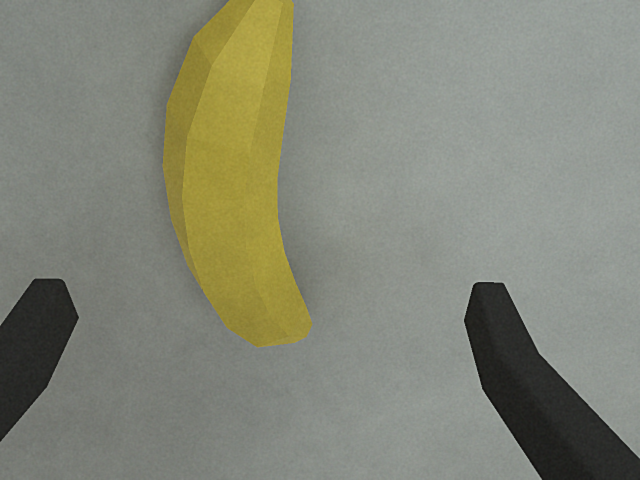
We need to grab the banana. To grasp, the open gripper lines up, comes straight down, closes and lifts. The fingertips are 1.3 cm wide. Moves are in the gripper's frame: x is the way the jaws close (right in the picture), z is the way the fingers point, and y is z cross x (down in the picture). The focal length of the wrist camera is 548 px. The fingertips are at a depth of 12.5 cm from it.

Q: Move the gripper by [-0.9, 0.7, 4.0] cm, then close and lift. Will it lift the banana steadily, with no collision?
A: Yes
